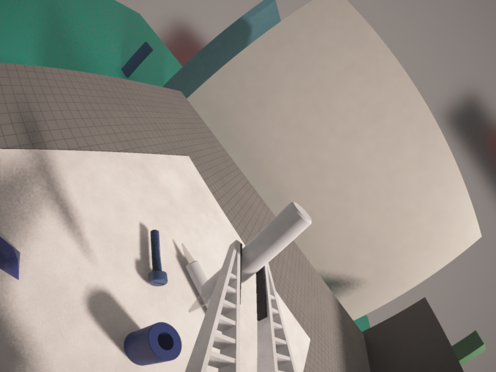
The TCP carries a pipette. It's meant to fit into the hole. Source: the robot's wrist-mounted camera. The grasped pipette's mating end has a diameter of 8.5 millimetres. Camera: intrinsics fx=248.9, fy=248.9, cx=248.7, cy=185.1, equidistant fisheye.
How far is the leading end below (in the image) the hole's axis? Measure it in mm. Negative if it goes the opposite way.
-12.0
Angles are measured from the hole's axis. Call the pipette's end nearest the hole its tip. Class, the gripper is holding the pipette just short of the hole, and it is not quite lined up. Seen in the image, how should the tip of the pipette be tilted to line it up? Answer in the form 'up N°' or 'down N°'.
up 11°
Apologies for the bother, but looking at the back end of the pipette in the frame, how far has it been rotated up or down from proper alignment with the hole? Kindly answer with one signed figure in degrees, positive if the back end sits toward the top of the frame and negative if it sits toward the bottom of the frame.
+11°
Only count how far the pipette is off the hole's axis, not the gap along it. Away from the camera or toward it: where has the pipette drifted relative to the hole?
Away from it
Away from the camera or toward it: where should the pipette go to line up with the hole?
Toward it
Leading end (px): (189, 311)
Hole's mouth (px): (165, 341)
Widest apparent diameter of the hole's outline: 19 px
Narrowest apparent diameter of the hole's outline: 15 px
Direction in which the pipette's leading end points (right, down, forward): [-0.66, 0.70, 0.26]
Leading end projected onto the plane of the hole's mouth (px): (171, 318)
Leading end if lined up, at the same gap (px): (184, 335)
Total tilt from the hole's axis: 11 degrees
